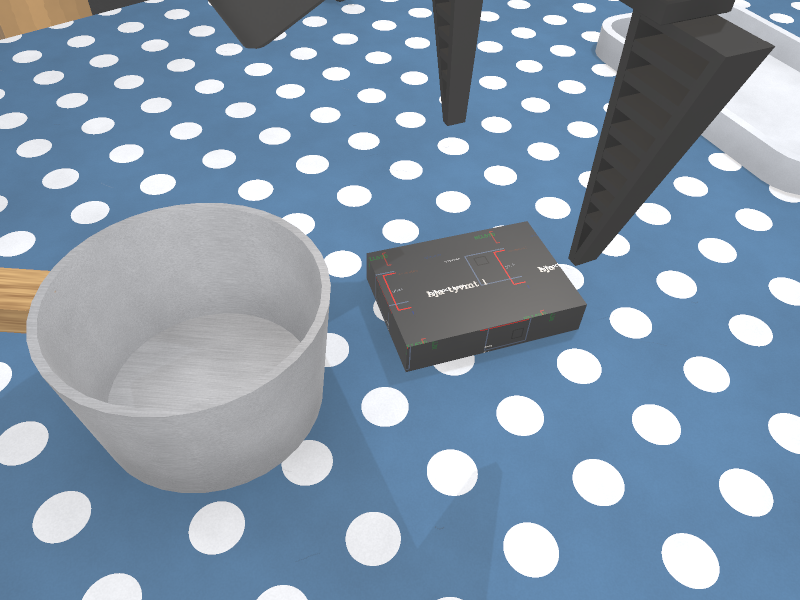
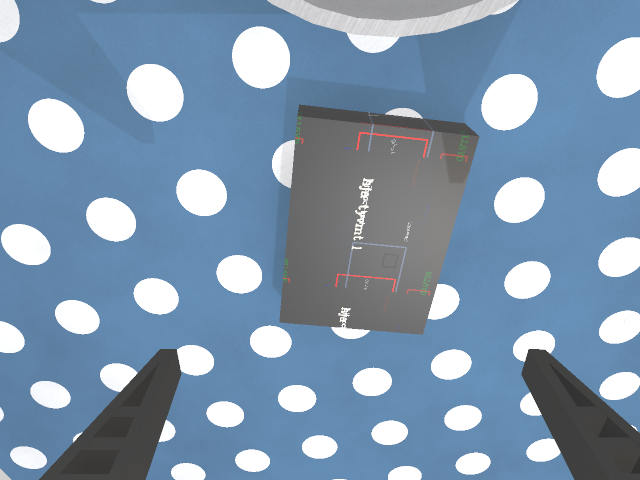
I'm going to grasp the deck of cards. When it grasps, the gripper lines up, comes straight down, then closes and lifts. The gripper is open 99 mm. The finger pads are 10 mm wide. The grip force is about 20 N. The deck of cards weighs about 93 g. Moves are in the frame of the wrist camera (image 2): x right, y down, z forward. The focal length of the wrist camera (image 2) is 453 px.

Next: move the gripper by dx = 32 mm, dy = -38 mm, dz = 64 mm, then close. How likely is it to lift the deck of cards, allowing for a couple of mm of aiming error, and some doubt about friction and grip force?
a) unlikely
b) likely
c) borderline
a

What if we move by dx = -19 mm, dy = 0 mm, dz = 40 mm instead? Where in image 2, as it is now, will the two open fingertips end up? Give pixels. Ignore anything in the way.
(160, 332) and (424, 333)

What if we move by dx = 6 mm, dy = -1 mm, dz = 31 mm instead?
(224, 333) and (502, 334)
